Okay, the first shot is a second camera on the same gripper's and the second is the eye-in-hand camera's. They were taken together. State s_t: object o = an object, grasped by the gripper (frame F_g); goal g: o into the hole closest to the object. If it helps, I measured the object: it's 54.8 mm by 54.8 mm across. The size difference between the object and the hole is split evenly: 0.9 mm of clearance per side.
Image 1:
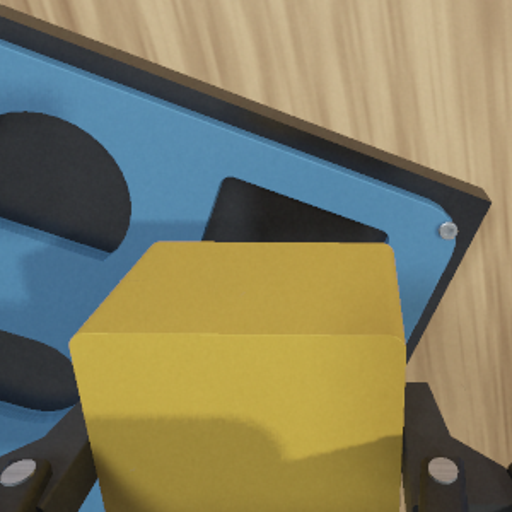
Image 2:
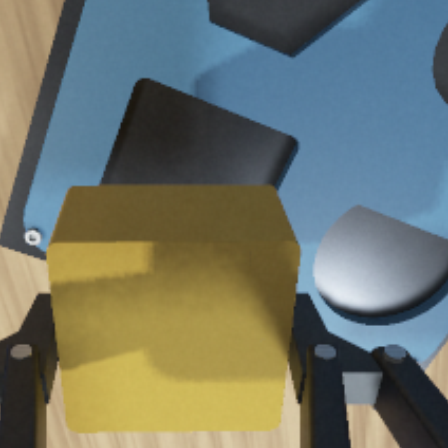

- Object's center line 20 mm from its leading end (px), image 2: [173, 316]
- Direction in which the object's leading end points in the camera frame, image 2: [-0.02, -0.52, 0.85]
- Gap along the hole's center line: 45.2 mm
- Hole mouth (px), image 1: [280, 277]
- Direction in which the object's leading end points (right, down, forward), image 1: [0.01, -0.32, 0.95]
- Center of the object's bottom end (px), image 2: [171, 277]

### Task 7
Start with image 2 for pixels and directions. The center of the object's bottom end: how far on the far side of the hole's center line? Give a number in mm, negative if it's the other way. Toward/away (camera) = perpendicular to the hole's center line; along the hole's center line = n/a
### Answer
8.8

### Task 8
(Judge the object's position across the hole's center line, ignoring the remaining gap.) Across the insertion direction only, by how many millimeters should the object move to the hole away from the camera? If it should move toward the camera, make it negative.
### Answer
-8.8 mm
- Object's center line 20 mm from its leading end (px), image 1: [260, 409]
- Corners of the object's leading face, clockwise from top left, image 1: [147, 241], [394, 242], [388, 435], [175, 433]
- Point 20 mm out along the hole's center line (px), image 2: [190, 211]
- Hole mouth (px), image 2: [188, 187]
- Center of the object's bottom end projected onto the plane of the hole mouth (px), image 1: [297, 253]

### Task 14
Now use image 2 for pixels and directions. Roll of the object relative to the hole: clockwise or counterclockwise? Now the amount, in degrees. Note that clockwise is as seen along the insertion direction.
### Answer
22 degrees counterclockwise
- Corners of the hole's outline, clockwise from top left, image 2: [138, 73], [303, 140], [231, 282], [83, 230]
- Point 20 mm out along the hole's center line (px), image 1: [271, 314]
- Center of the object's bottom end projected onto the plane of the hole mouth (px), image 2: [172, 212]
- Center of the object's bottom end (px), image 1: [276, 345]
